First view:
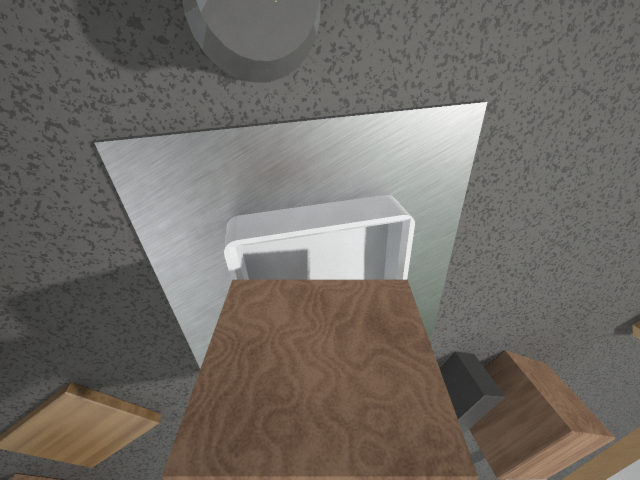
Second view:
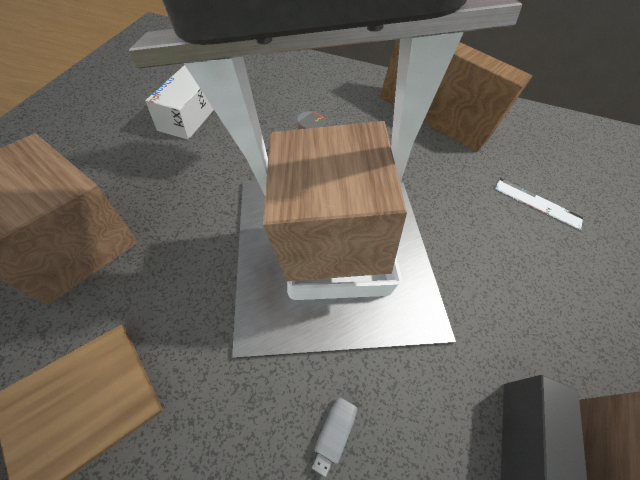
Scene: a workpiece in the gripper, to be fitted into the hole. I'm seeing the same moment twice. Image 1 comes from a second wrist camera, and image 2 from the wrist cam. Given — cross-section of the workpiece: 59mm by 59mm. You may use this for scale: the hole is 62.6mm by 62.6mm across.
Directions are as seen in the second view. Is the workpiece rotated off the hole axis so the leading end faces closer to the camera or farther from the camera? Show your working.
Leading end at [335, 234]
50 mm back along its center line: [330, 177]
If it were straight, that would be at [351, 176]
The difference has a component of 4.7 px closer to the camera
At about 1.48 px/mm, that's 4.7 / 1.48 = 3.2 mm
Its rear end leans asin(3.2 / 50) = 4° that way, so its leading end points farther from the camera
Answer: Farther

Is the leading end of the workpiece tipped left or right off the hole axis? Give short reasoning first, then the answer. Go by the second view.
Leading end at [335, 234]
50 mm back along its center line: [330, 177]
If it were straight, that would be at [351, 176]
The difference has a component of 19.4 px left
At about 2.09 px/mm, that's 19.4 / 2.09 = 9.3 mm
Its rear end leans asin(9.3 / 50) = 11° that way, so its leading end points right
Answer: Right

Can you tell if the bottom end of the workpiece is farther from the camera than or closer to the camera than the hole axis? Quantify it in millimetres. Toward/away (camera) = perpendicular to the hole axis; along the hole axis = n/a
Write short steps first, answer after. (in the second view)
The second view: leading end at [335, 234], hole at [340, 237]
The first view: leading end at [320, 334], hole at [327, 298]
Let g be the gap along the axis, d the offset away from the second view's camera, and s the offset to the right in the second view
s ≈ -3.4 mm
In the second view it looks 0.8 mm out along the axis: 0.58 g + 0.82 d + 0.01 s = 0.8
In the first view it looks 12.4 mm out along the axis: 0.72 g - 0.6 d + 0.35 s = 12.4
Solving: g = 12.4 mm, d = -7.8 mm
Answer: 7.8 mm closer

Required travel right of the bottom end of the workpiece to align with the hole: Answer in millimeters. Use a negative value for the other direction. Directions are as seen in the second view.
3.4

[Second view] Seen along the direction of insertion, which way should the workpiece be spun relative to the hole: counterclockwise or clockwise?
It should be spun counterclockwise.

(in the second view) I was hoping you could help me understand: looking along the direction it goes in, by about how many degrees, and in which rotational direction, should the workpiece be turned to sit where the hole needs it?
3° counterclockwise

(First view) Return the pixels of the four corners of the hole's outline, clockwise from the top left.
[235, 250], [405, 223], [391, 333], [263, 359]

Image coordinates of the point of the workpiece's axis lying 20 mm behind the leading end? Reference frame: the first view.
[320, 382]

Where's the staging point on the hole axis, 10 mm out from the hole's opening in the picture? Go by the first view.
[332, 316]

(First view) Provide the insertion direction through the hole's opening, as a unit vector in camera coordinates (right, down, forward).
[-0.20, -0.54, 0.82]

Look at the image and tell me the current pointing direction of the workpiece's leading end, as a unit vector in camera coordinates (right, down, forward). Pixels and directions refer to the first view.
[0.00, -0.56, 0.83]

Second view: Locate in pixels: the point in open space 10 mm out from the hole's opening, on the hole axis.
[342, 228]

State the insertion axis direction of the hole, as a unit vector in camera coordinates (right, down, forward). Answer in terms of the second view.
[-0.11, 0.55, 0.83]

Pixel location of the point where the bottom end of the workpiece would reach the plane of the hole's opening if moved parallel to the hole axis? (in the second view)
[332, 245]

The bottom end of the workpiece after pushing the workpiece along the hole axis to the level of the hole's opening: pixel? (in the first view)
[314, 311]
